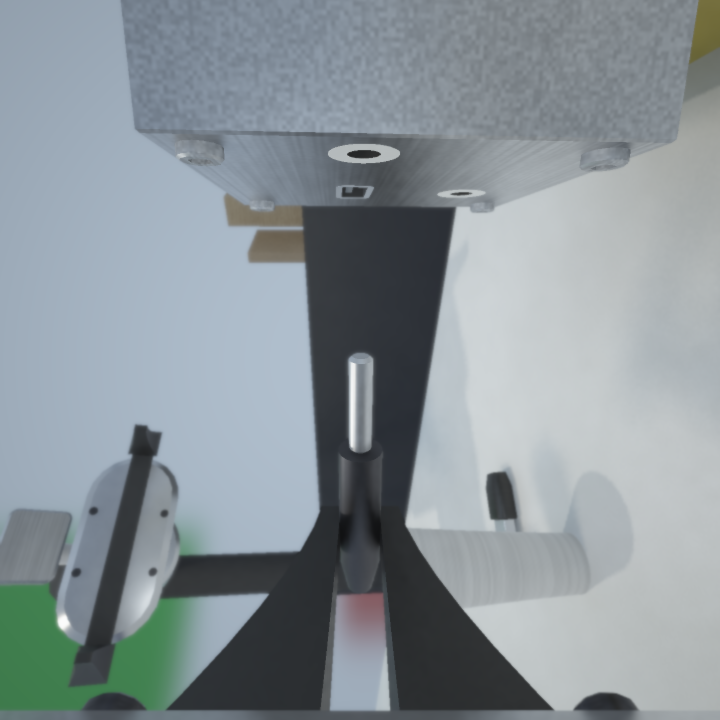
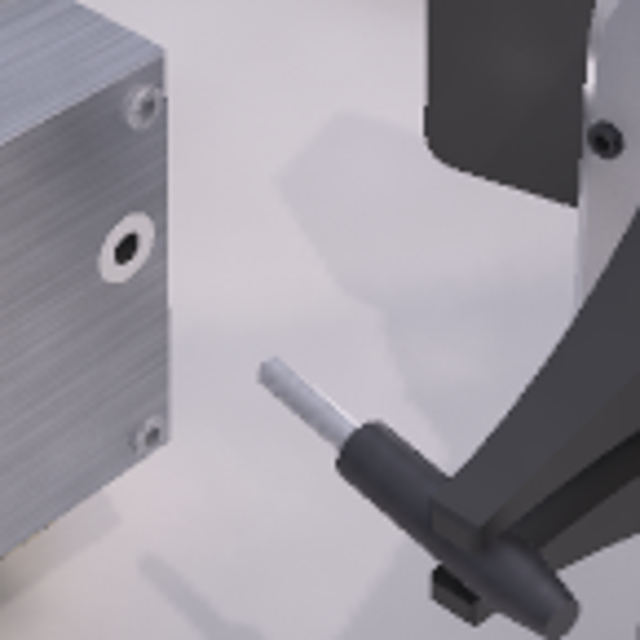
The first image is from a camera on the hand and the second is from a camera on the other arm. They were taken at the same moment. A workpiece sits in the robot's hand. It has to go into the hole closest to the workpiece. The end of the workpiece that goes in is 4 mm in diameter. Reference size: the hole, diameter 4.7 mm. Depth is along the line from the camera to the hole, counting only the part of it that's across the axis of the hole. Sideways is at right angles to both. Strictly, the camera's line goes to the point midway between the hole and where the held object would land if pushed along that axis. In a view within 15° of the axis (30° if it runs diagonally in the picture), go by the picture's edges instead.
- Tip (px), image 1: (360, 355)
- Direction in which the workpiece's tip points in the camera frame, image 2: [-0.61, -0.44, 0.66]
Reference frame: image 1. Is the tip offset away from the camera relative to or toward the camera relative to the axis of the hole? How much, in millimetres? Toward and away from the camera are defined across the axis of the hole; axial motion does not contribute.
Away, 5 mm
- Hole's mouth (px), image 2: (126, 248)
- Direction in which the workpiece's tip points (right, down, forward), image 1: [0.00, -0.93, -0.38]
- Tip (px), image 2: (267, 368)
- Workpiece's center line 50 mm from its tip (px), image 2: (554, 613)
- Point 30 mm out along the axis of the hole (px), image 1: (363, 368)
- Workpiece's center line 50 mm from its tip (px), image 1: (359, 578)
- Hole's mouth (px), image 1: (364, 154)
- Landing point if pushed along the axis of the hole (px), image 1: (360, 163)
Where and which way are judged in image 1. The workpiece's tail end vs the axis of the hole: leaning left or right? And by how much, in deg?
0°
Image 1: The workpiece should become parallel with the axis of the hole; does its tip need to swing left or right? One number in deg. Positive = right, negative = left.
0
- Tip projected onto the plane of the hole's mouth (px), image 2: (98, 264)
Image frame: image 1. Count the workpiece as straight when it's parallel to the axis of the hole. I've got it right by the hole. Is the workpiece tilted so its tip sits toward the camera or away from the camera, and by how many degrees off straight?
Tip toward the camera, 9°
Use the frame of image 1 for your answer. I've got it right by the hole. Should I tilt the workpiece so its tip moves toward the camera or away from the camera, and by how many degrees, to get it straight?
Tip away from the camera, 9°
